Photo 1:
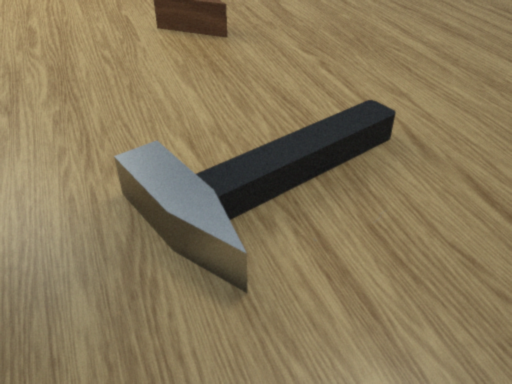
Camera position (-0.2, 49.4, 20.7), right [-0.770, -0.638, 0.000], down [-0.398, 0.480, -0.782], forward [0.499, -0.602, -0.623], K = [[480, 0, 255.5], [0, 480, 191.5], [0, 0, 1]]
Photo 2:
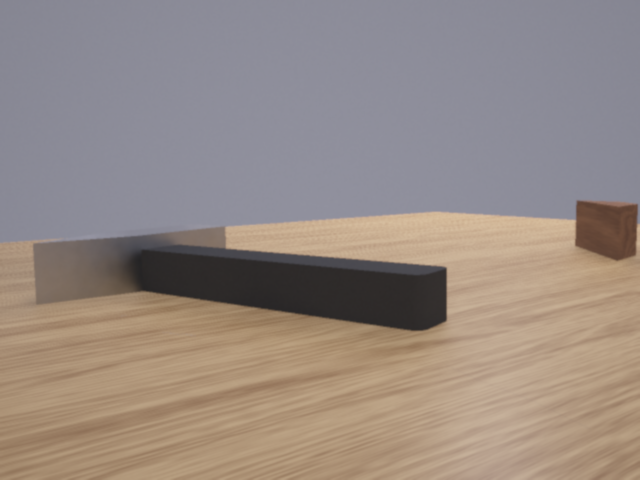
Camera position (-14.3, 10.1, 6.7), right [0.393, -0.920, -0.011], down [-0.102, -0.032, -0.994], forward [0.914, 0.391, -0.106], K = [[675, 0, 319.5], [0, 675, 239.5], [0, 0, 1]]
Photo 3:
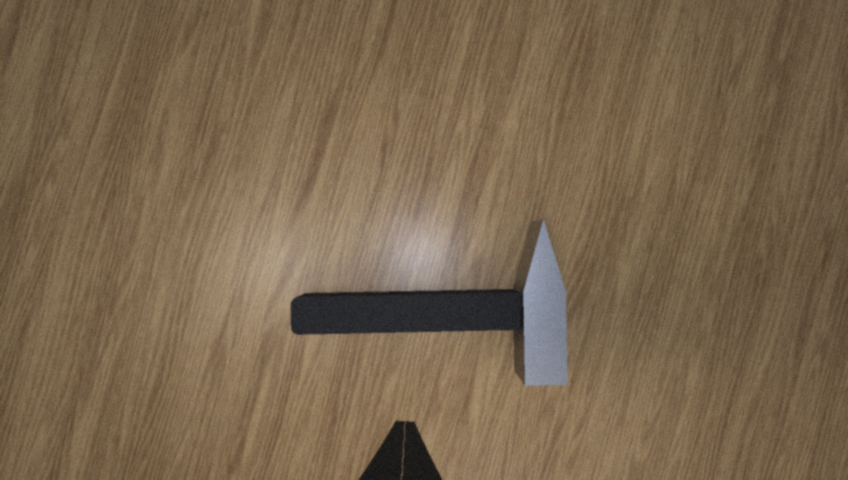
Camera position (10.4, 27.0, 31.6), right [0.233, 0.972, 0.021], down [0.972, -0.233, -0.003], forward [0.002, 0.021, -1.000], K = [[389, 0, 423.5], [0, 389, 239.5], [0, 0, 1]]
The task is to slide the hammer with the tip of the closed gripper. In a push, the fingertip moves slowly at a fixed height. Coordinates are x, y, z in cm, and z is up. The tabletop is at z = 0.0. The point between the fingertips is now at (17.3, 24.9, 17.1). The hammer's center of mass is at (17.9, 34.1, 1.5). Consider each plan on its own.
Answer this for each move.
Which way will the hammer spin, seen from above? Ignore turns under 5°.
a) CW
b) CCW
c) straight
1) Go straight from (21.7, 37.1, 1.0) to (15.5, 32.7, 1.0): c
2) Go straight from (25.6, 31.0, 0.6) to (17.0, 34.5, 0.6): c
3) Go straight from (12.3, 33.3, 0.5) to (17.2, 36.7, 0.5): a
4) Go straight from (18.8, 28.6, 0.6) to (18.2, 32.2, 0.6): a
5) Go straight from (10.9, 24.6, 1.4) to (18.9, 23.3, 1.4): b
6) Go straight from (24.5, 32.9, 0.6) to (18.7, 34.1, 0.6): c
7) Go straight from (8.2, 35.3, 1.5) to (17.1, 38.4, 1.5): a
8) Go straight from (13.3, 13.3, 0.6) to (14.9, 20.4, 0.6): c
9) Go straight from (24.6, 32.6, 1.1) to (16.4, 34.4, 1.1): c
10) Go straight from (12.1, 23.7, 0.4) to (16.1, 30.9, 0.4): b
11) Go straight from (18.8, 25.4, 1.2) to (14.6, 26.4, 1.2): a
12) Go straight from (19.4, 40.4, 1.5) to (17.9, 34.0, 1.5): c
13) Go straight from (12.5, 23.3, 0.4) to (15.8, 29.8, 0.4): b
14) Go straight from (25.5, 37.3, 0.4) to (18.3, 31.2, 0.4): a
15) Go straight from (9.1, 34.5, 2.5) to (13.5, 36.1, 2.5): a
